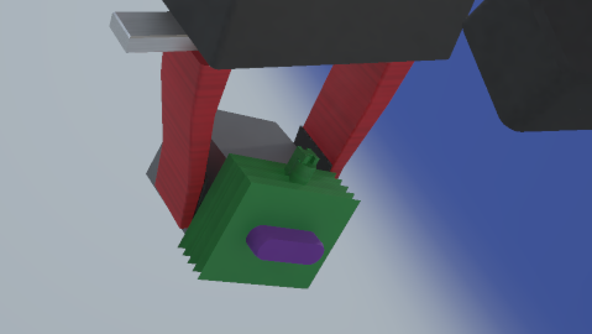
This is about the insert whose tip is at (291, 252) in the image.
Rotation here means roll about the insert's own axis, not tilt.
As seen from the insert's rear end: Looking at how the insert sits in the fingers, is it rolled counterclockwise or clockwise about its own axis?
Counterclockwise
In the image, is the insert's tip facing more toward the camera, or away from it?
Toward
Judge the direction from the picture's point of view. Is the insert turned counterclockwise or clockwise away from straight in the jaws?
Clockwise
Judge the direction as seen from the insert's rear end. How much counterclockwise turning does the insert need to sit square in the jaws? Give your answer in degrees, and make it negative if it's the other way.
-15
